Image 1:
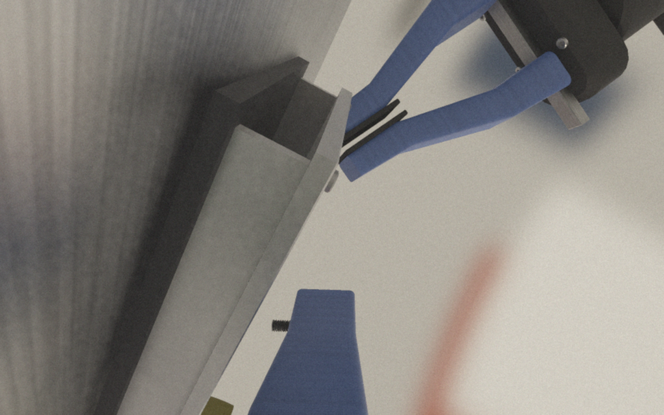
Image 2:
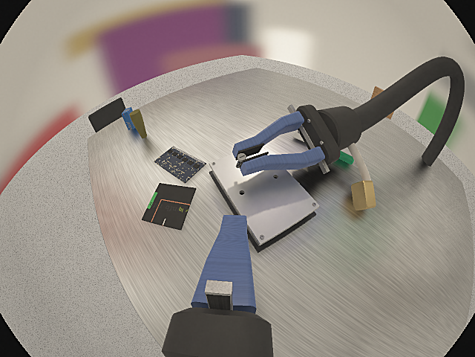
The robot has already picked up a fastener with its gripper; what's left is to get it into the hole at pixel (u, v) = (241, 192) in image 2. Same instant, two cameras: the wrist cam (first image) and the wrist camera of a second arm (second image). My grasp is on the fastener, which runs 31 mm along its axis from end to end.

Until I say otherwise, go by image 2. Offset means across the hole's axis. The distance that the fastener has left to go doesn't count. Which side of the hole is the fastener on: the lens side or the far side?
the far side
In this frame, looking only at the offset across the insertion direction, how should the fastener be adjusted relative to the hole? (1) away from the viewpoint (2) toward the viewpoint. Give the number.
2
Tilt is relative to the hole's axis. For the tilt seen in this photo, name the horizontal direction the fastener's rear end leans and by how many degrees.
Right, 10°
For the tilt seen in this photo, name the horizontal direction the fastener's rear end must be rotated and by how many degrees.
Left, 10°
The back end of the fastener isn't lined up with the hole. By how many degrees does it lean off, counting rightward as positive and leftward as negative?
+10°
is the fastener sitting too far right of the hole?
no
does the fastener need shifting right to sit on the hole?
yes
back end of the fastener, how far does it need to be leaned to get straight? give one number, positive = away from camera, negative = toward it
+25°
